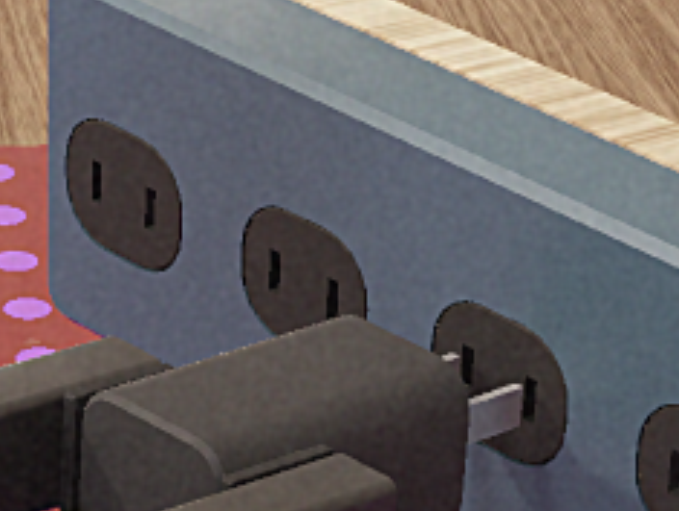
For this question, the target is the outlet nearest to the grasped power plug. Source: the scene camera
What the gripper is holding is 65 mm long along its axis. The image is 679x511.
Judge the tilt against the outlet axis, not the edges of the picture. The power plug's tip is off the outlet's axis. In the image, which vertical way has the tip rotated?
Down
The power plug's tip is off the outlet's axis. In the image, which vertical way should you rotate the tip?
Up
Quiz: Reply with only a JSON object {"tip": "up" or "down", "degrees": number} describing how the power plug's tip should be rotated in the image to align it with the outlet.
{"tip": "up", "degrees": 2}
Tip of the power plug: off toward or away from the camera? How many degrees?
Away, 2°
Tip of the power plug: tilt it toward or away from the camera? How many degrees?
Toward, 2°
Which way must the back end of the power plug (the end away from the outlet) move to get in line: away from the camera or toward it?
Away from the camera
